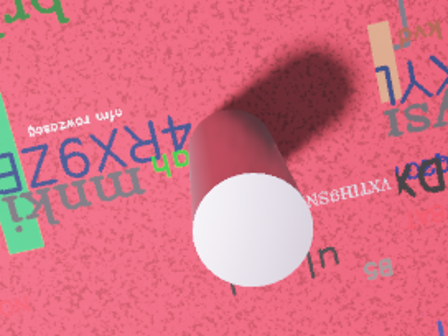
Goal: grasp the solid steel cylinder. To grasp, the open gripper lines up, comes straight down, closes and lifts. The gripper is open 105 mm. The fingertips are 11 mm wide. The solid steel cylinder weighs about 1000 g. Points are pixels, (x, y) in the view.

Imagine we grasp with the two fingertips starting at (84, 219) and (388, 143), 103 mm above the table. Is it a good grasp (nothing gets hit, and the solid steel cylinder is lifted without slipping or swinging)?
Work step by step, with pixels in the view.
Way in: clear.
Between the pads: nothing. They close 7 mm short of it.
Answer: No
